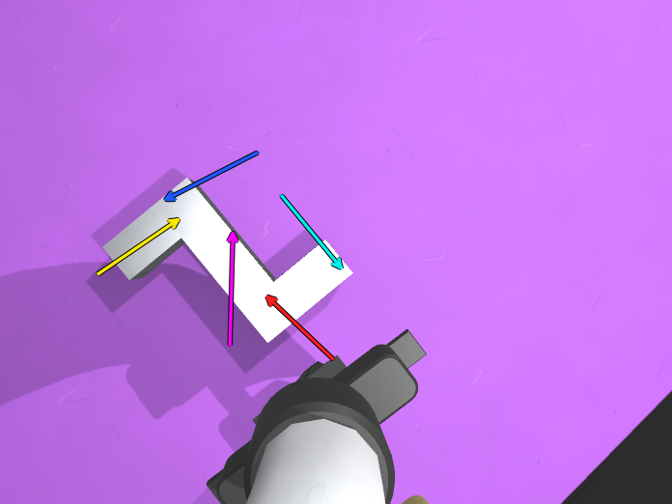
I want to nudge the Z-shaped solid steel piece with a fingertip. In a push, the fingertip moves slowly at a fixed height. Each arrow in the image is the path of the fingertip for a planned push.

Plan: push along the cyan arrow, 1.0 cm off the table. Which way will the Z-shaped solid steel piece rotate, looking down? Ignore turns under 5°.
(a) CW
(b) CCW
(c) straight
a
